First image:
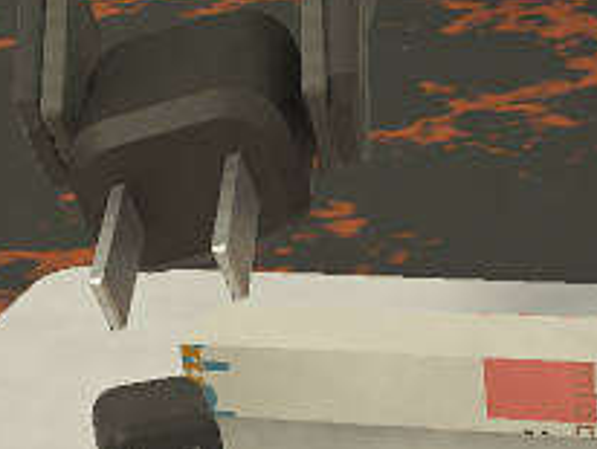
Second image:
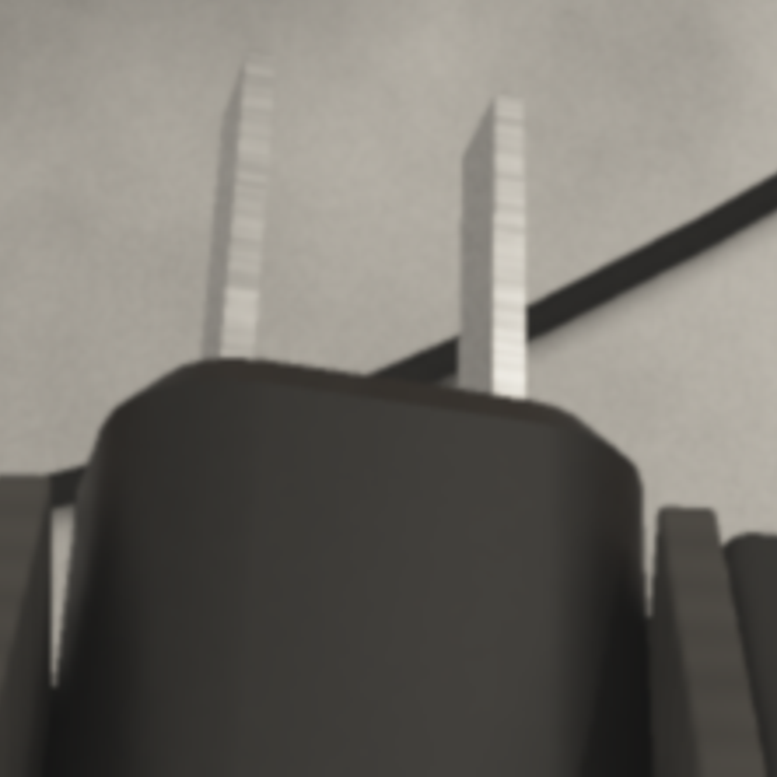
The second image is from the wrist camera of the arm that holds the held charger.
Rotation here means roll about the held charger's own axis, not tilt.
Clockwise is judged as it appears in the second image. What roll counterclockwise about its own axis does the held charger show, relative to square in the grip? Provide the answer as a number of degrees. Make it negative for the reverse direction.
-12
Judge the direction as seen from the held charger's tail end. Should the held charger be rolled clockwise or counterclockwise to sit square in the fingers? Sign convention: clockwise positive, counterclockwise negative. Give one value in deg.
-12
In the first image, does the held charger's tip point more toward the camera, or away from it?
Toward
